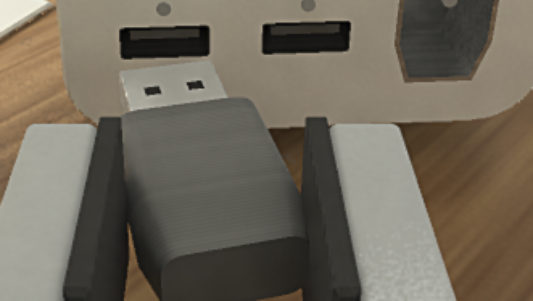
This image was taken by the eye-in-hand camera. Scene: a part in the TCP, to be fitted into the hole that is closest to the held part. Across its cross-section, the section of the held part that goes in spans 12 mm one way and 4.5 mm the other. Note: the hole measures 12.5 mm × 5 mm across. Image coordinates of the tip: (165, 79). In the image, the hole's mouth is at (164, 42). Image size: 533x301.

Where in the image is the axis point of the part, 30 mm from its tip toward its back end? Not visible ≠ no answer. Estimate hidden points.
(222, 237)

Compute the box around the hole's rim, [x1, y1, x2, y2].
[118, 25, 209, 59]

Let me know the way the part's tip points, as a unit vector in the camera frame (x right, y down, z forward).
[-0.24, -0.45, 0.86]

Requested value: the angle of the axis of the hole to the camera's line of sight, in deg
29°

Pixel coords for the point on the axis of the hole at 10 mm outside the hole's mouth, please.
(165, 80)

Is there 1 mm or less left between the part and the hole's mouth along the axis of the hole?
no

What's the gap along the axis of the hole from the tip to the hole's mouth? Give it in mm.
9.9 mm

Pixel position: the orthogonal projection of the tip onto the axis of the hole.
(165, 80)

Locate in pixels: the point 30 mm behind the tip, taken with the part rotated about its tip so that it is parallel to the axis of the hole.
(170, 242)

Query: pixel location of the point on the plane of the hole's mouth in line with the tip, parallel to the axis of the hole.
(164, 41)

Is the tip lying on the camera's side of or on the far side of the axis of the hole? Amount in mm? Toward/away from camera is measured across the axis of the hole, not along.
camera's side, 0.1 mm

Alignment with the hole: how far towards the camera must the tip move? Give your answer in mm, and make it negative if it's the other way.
-0.1

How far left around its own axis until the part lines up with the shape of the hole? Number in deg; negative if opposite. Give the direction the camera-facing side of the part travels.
0

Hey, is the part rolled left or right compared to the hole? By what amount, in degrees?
0°

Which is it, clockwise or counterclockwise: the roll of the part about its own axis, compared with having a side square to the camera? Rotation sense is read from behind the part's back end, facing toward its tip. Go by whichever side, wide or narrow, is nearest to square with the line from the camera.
clockwise
